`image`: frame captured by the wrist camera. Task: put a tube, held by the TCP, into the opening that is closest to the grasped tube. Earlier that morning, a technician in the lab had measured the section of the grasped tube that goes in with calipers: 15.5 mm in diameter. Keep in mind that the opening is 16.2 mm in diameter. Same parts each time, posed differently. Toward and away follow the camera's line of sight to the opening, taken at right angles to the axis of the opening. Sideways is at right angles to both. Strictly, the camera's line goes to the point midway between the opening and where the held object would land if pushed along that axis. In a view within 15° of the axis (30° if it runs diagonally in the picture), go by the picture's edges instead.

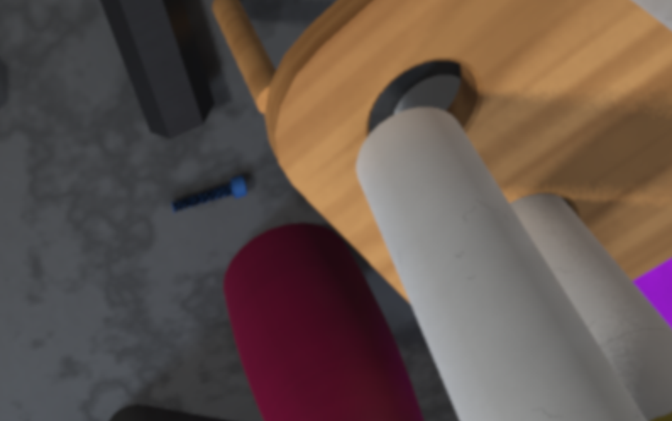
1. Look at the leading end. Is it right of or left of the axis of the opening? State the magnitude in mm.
left, 4.8 mm
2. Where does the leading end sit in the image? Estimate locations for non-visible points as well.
(407, 152)

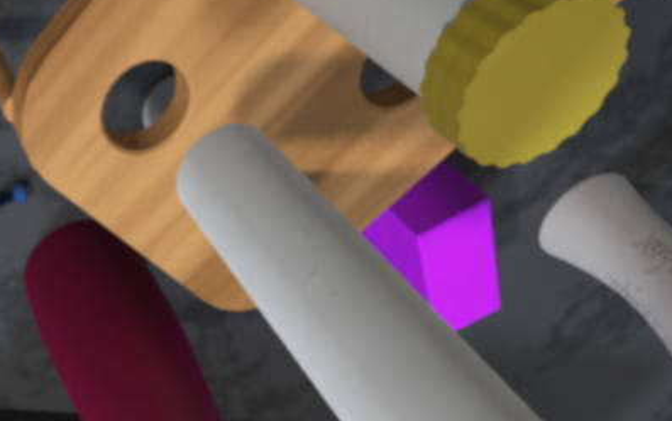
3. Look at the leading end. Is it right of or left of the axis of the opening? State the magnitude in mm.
right, 3.2 mm
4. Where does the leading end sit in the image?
(221, 168)

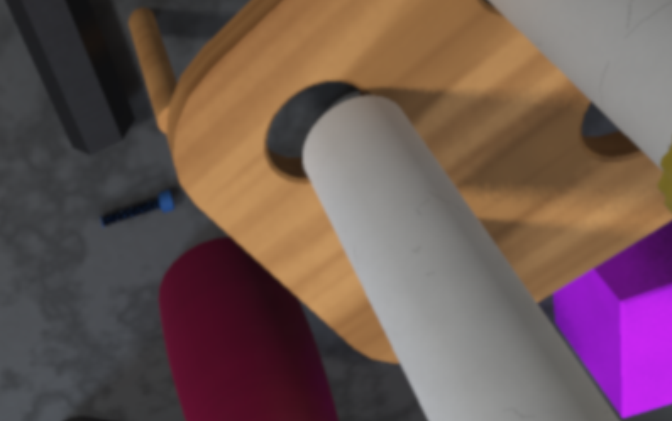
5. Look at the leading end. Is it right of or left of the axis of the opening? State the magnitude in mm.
right, 3.3 mm
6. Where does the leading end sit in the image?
(352, 141)

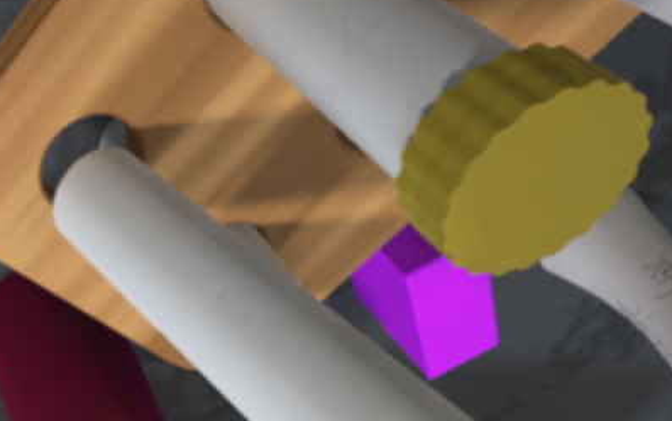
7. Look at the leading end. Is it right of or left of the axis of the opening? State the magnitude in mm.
left, 1.8 mm
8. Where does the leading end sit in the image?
(95, 193)

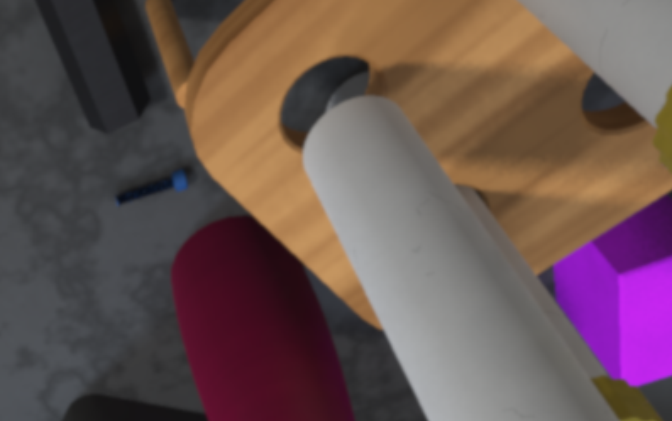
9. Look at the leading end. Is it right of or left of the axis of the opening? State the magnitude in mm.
0.0 mm
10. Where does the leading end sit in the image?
(352, 141)

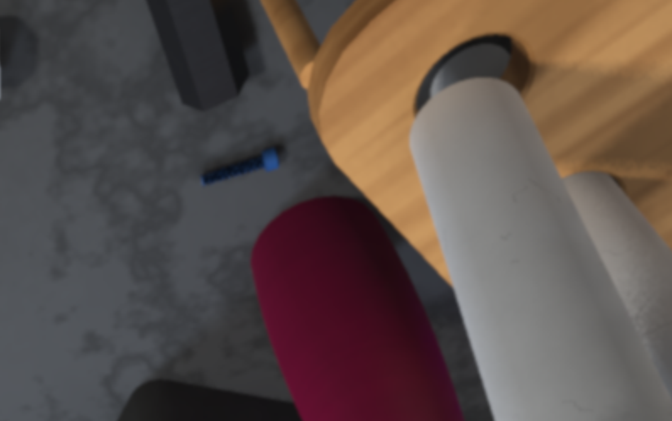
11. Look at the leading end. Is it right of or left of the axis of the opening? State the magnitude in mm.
left, 3.5 mm
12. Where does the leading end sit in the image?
(464, 124)
